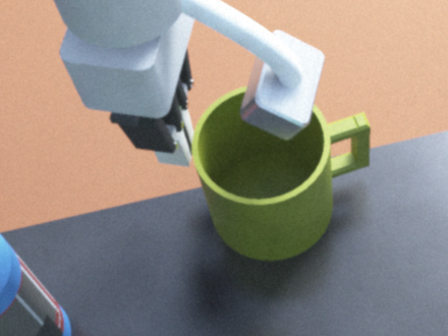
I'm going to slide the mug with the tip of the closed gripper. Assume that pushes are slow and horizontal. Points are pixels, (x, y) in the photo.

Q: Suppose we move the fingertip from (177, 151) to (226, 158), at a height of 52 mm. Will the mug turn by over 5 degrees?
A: No.
